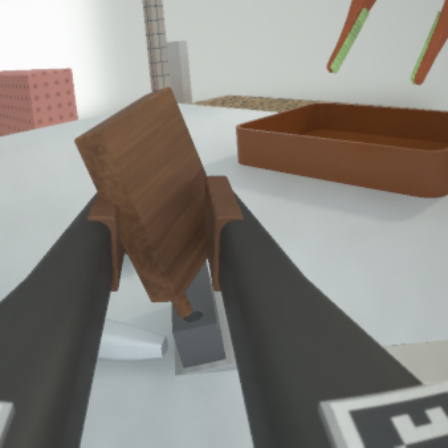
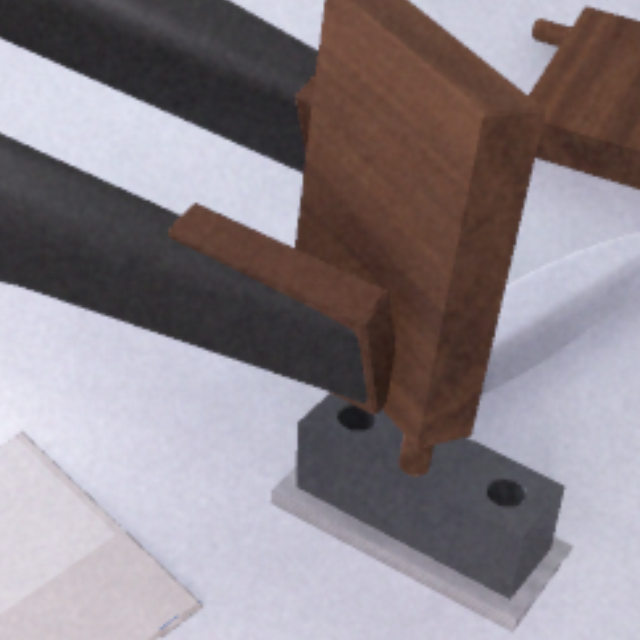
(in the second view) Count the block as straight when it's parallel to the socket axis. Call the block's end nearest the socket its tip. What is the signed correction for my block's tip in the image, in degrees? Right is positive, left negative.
4°
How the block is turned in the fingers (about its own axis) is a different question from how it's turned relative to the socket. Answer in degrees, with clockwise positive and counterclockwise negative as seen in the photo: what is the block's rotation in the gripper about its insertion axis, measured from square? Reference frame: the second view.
+28°
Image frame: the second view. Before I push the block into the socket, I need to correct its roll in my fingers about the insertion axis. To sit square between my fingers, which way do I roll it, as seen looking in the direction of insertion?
Counterclockwise
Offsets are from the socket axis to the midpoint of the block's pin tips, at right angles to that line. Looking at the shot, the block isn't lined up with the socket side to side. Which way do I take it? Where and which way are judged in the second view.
Right
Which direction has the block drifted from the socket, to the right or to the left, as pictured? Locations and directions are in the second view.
It has drifted to the left.
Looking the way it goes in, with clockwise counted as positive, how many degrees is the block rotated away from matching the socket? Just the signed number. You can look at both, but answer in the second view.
+28
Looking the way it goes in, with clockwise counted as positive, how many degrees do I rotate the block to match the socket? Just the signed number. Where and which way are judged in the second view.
-28
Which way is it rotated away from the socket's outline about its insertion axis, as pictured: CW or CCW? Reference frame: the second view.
CW
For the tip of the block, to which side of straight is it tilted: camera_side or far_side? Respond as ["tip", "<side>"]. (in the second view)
["tip", "camera_side"]
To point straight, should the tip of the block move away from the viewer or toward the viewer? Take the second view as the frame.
away
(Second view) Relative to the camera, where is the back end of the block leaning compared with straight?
Away from the camera
